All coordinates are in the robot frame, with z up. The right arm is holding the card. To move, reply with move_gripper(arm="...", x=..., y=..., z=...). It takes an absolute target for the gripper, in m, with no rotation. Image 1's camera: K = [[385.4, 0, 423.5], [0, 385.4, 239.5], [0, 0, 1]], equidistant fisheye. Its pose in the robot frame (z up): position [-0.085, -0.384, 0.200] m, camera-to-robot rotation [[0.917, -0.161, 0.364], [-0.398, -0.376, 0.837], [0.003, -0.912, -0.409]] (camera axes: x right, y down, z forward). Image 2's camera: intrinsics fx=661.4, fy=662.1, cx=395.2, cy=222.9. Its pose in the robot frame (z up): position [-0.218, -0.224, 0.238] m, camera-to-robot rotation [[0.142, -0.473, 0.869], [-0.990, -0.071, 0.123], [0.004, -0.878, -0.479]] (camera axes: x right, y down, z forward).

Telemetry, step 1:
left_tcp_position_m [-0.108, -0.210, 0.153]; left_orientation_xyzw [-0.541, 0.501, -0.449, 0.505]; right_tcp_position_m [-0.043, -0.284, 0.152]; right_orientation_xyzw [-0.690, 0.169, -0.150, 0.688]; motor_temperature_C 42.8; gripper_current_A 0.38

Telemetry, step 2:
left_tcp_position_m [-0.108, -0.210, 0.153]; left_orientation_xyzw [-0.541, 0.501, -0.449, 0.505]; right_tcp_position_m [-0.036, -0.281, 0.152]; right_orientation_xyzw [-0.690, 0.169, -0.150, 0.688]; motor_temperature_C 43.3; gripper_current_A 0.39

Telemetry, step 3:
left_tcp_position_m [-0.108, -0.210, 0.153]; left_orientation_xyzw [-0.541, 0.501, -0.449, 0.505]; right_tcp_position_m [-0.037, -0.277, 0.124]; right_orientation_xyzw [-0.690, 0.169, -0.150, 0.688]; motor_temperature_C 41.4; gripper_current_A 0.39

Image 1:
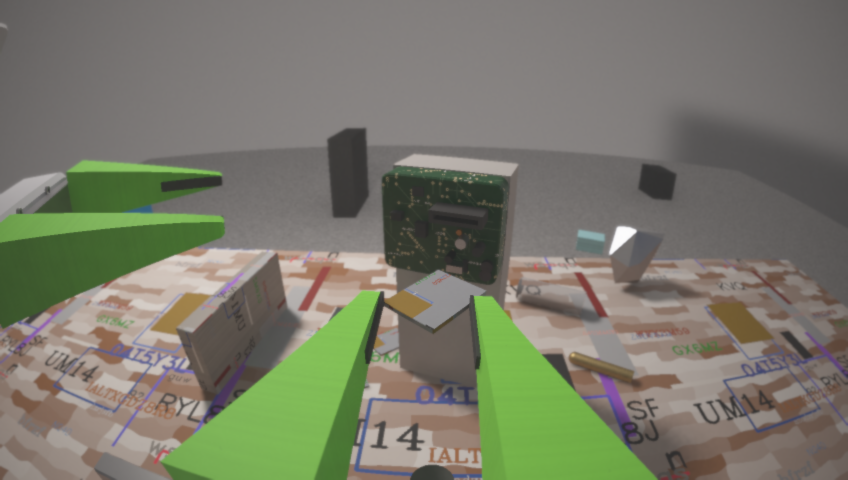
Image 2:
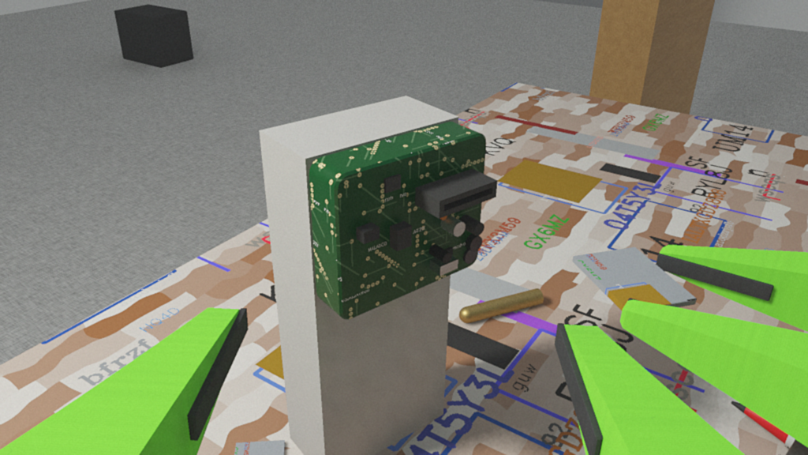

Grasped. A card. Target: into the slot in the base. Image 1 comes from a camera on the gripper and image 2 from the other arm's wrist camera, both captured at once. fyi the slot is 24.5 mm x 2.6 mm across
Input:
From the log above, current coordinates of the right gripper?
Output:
[-0.037, -0.277, 0.124]
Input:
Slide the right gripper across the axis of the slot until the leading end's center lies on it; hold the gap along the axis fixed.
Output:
move_gripper(arm="right", x=-0.050, y=-0.265, z=0.131)
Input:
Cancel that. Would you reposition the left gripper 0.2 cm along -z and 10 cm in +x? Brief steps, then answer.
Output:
Now at [-0.108, -0.210, 0.153]
Move by [0.100, 0.000, -0.002]
x: -0.108 + 0.100 = -0.008
y: -0.210 + 0.000 = -0.210
z: 0.153 - 0.002 = 0.151
Final answer: move_gripper(arm="left", x=-0.008, y=-0.210, z=0.151)
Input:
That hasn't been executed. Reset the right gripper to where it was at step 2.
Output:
move_gripper(arm="right", x=-0.036, y=-0.281, z=0.152)
